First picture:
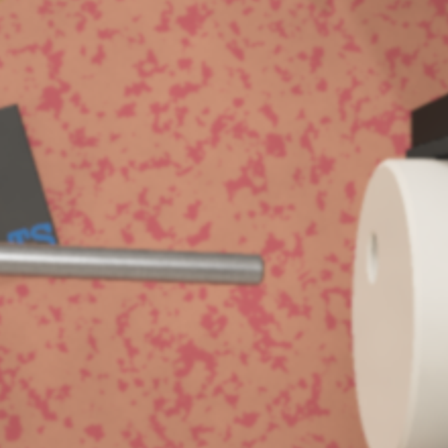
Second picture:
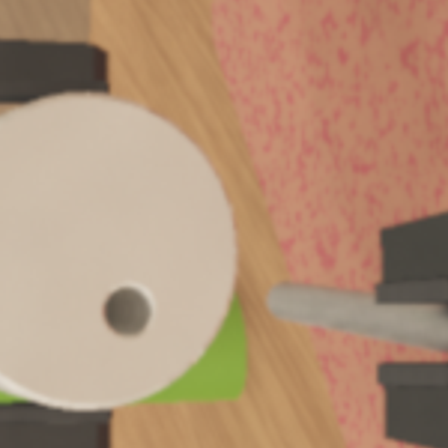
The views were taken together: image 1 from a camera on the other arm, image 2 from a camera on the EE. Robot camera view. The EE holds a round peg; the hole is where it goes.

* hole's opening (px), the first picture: [372, 257]
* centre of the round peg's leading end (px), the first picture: [262, 270]
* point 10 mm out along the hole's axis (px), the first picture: [291, 256]
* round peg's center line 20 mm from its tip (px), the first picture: [111, 263]
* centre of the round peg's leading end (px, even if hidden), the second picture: [284, 300]
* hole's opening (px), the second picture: [128, 310]
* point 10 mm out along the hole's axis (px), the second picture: [153, 312]
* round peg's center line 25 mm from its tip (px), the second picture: [350, 311]
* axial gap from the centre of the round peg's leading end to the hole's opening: 11.9 mm
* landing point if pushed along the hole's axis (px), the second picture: [249, 299]
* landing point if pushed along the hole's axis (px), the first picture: [350, 270]

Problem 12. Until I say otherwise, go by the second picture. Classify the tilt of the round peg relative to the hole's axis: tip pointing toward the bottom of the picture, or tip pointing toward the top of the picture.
up

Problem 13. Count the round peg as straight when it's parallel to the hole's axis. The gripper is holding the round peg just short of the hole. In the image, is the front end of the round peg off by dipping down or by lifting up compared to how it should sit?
up

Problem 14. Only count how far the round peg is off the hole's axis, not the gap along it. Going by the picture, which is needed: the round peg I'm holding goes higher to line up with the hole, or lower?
lower

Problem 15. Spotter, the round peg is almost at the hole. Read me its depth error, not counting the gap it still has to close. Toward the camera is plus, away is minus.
-14.7 mm

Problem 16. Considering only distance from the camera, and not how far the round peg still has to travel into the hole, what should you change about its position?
Move it closer to the camera

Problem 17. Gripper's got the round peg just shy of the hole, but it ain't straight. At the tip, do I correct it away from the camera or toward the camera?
Toward

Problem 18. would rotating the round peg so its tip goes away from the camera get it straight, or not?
no
